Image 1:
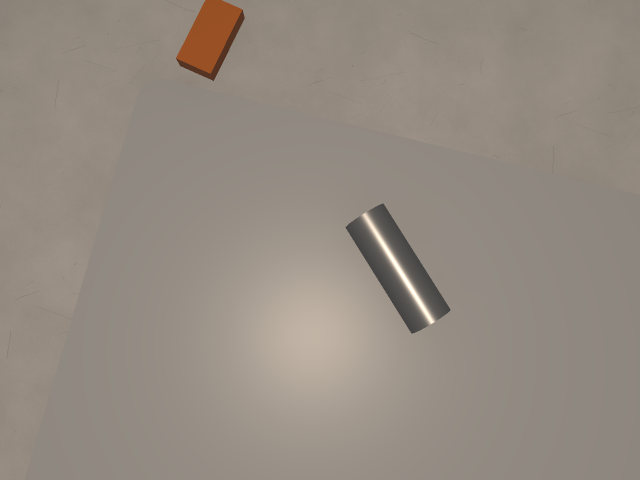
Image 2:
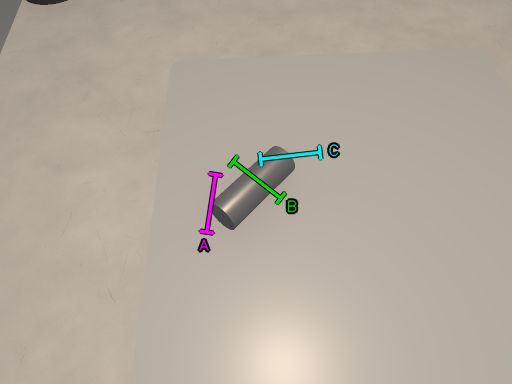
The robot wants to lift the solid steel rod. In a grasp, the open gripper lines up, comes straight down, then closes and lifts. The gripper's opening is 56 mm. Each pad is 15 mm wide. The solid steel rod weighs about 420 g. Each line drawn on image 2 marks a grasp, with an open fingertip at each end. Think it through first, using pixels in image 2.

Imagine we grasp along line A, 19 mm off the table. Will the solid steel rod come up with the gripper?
Open fingertips: (206, 232) and (215, 174)
Way in: clear.
The fingers overlap it by 10 mm from their tips.
They meet a corner or a slope.
That's too steep for friction to hold.
Answer: No
